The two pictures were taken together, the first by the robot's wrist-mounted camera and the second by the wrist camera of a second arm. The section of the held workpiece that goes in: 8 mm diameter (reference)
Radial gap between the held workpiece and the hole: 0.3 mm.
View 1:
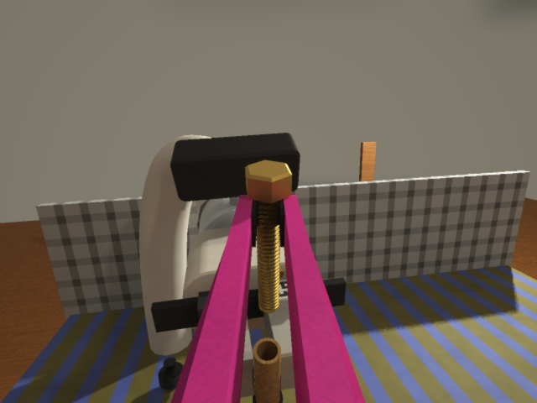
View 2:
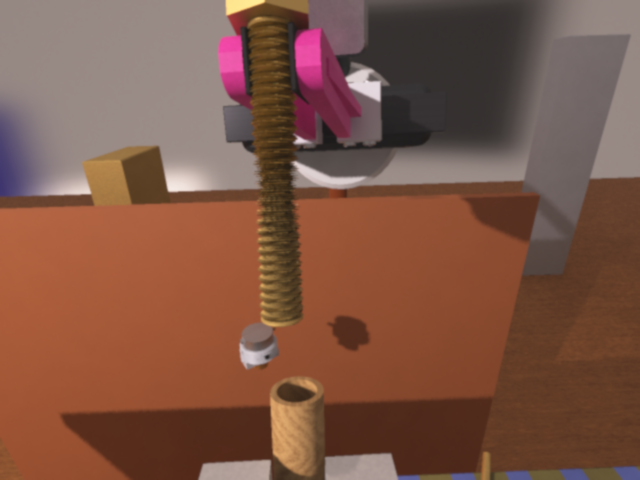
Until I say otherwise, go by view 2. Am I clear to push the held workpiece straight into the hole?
No. Move the held workpiece 2.3 mm to the right and 6.6 mm further from the camera. Then push it straight in.
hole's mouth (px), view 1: [267, 350]
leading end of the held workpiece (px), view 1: [268, 305]
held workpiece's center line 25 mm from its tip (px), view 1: [268, 255]
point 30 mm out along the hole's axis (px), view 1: [266, 298]
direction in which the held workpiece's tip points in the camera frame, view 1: [0.01, 0.85, 0.52]
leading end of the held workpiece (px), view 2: [282, 319]
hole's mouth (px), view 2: [297, 390]
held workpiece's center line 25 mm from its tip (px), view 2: [276, 180]
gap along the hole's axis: 18.1 mm
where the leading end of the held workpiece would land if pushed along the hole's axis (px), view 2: [286, 410]
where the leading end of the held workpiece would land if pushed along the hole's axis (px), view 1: [269, 334]
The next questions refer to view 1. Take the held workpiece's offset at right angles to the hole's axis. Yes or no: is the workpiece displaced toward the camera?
No
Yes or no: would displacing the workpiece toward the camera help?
Yes
